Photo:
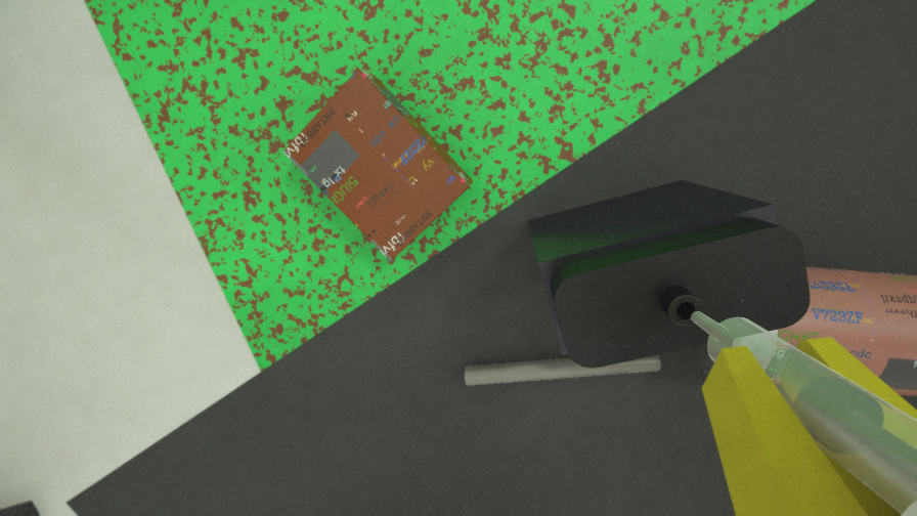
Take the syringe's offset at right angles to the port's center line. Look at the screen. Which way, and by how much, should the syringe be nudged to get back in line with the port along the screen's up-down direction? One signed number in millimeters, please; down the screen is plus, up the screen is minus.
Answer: +1 mm

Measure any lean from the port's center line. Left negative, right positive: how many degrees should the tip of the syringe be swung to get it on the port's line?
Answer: 8.8°

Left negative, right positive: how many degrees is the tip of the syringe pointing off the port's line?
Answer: -8.8°

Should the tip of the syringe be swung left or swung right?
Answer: It should be swung right.
